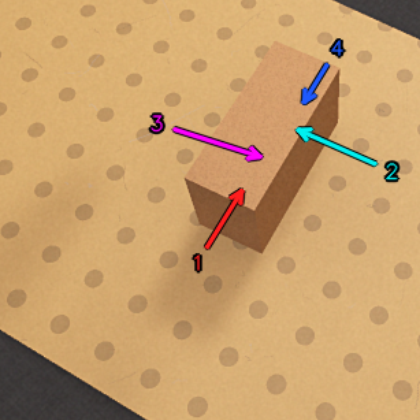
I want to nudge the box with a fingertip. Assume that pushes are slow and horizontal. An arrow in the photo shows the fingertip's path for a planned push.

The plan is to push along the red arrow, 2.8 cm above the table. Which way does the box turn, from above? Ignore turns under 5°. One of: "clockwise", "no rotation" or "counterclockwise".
no rotation
